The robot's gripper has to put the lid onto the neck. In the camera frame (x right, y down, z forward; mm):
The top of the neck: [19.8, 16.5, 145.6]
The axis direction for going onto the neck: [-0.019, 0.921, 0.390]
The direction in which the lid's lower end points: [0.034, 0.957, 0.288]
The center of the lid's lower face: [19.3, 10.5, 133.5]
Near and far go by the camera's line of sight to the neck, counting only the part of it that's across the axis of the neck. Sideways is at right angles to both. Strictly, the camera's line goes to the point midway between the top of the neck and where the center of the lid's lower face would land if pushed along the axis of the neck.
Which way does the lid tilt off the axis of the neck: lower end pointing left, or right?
Right
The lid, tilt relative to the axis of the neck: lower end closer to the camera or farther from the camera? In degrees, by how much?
Closer, 6°
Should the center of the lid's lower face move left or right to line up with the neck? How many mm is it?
Left, 0.8 mm
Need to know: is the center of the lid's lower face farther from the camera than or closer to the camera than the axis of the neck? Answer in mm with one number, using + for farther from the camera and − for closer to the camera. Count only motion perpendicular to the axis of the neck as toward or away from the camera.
-8.9
